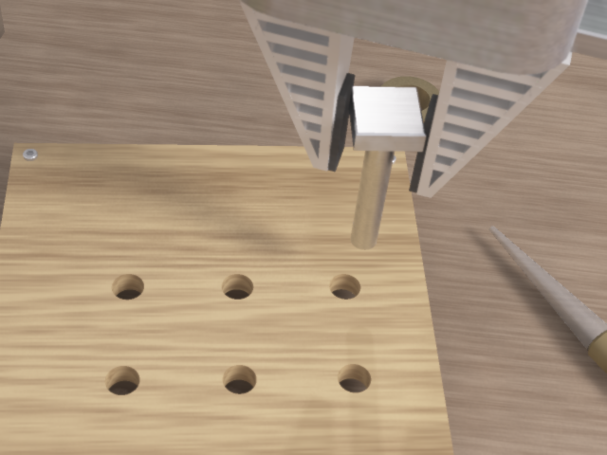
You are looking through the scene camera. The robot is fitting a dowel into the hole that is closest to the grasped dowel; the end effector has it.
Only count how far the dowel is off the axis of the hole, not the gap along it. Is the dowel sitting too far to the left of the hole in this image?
No

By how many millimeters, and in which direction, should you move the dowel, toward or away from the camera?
2 mm toward the camera
